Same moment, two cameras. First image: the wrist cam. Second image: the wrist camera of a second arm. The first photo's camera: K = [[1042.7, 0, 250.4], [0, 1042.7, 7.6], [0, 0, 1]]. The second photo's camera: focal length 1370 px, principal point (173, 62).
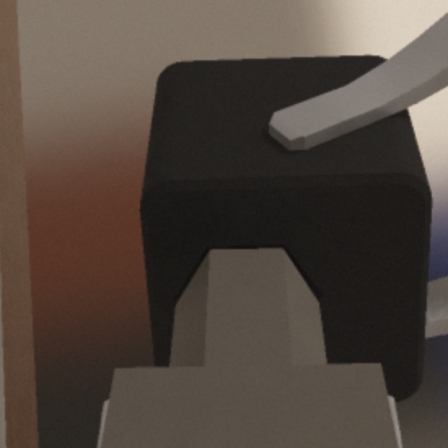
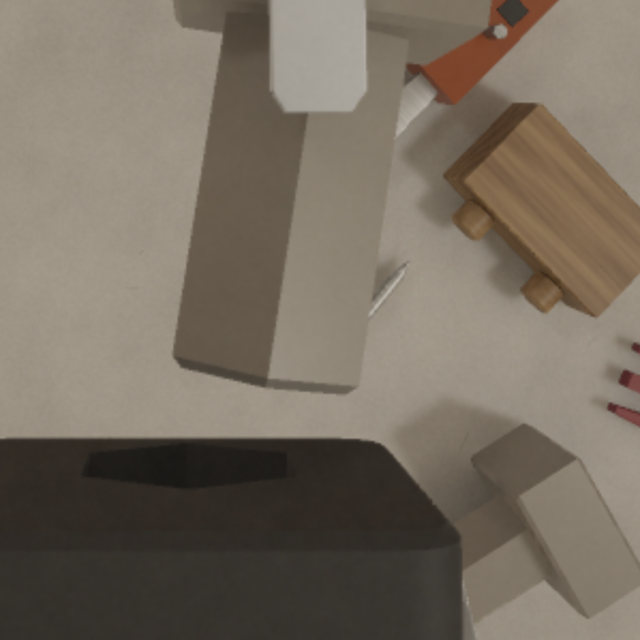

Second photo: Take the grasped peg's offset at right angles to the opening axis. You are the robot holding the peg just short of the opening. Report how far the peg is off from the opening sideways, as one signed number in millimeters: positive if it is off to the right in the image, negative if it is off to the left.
+8.0 mm

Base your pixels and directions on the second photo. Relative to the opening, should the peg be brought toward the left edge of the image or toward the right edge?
It should be brought toward the left edge.

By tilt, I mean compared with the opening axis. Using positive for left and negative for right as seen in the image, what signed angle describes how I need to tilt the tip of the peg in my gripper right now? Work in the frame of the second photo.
-9.1°

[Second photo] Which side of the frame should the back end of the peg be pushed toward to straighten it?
Left
